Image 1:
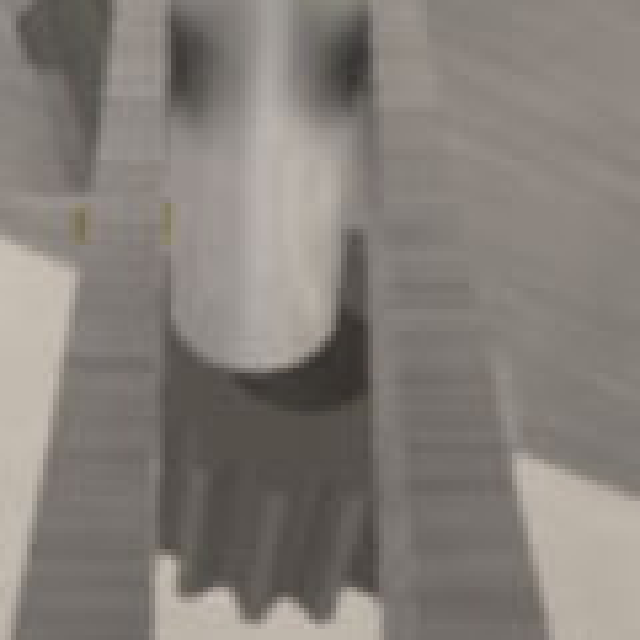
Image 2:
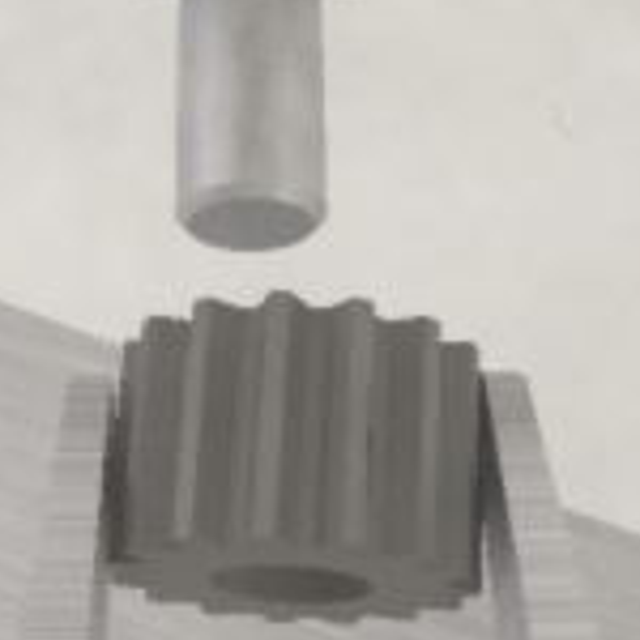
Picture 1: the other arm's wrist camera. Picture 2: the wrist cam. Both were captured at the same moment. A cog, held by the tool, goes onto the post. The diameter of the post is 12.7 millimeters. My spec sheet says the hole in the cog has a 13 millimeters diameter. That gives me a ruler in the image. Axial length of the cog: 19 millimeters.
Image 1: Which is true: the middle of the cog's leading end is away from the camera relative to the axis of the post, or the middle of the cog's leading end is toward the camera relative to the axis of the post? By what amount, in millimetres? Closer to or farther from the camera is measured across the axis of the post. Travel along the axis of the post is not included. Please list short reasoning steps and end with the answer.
Image 1: leading end at (302, 350), post at (253, 312)
Image 2: leading end at (304, 365), post at (251, 225)
Let g be the gap along the axis, d the offset away from image 1's camera, and s the offset to the right in image 1
s ≈ 4.0 mm
In image 1 it looks 2.9 mm out along the axis: 0.63 g - 0.77 d + 0.02 s = 2.9
In image 2 it looks 11.5 mm out along the axis: 0.91 g + 0.41 d - 0.03 s = 11.5
Solving: g = 10.5 mm, d = 5.0 mm
Answer: 5.0 mm away
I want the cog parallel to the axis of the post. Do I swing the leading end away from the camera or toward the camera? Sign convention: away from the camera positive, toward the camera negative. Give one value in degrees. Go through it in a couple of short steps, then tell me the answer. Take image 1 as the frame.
Leading end at (302, 350)
10 mm back along its center line: (287, 425)
If it were straight, that would be at (296, 422)
The difference has a component of 3.7 px toward the camera
At about 9.42 px/mm, that's 3.7 / 9.42 = 0.4 mm
Its tail end leans asin(0.4 / 10) = 2° that way, so its leading end points away from the camera
Answer: -2
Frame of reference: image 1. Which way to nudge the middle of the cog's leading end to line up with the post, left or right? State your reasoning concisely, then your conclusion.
Leading end at (302, 350), post at (253, 312)
Gap along the axis ≈ 10.6 mm
Pushed straight on, it lands at (309, 266)
Its miss has a component of 52.7 px right
Scale that way ≈ 13.07 px/mm
Offset = 52.7 / 13.07 = 4.0 mm
Answer: left
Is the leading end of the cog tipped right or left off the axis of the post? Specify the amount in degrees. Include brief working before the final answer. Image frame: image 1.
Leading end at (302, 350)
10 mm back along its center line: (287, 425)
If it were straight, that would be at (296, 422)
The difference has a component of 8.4 px left
At about 11.74 px/mm, that's 8.4 / 11.74 = 0.7 mm
Its tail end leans asin(0.7 / 10) = 4° that way, so its leading end points right
Answer: 4 degrees right
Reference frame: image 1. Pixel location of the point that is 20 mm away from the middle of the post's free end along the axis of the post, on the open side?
(245, 462)
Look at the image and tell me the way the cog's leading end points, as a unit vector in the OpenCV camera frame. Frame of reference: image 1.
[0.08, -0.78, -0.62]
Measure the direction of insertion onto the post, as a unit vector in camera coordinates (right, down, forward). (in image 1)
[0.01, -0.76, -0.65]
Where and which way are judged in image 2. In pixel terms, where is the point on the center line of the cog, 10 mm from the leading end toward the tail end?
(297, 481)
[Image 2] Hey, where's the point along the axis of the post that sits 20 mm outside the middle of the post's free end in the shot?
(252, 461)
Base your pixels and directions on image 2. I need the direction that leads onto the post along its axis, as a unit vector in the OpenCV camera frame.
[-0.01, -0.95, 0.31]
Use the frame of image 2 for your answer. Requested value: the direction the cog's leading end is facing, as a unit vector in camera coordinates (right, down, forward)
[0.06, -0.94, 0.35]
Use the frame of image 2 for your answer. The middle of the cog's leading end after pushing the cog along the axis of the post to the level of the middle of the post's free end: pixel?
(302, 248)
